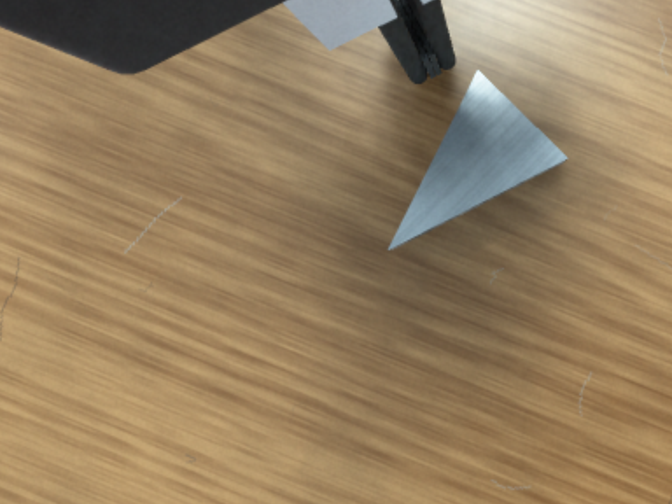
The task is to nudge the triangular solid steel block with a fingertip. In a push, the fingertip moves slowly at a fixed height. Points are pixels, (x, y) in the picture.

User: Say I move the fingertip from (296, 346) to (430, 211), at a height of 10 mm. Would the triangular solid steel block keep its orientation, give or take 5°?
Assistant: Yes
